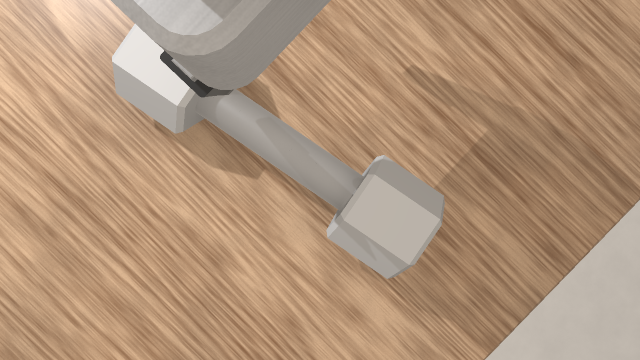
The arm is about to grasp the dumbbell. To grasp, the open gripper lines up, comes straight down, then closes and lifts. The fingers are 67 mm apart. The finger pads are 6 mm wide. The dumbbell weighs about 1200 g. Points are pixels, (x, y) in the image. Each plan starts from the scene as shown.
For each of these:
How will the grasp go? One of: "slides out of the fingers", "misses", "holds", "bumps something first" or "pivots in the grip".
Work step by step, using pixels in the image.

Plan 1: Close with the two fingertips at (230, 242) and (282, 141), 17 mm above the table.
Way in: a finger hits the dumbbell at (275, 135).
Answer: bumps something first

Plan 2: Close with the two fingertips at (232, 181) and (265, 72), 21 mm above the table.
Way in: clear.
The fingers overlap it by 16 mm from their tips.
Width at the pads: 26 mm
Once gripped, the pads press on it about 15° from head-on.
Weight: about 1200 g
Center of mass: (279, 144), 22 mm horizontally from the middle of where it's gripped
That's more twist than the pads can resist.
Answer: pivots in the grip
